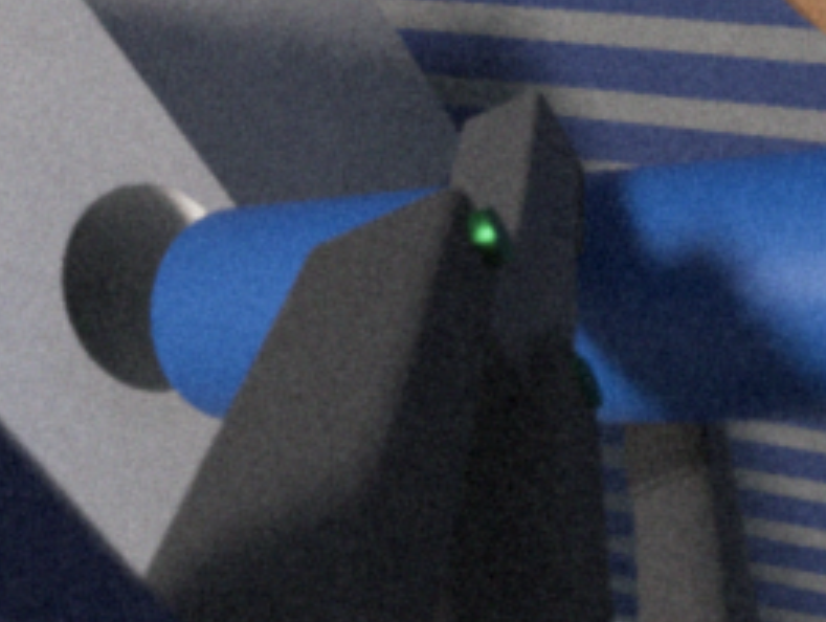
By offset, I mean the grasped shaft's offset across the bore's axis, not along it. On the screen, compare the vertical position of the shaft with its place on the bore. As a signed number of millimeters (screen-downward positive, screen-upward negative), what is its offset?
+6 mm
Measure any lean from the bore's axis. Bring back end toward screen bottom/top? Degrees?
Toward screen top, 6°
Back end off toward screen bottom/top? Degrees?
Toward screen bottom, 6°
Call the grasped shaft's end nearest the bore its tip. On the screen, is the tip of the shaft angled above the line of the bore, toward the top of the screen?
Yes
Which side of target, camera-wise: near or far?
Far.
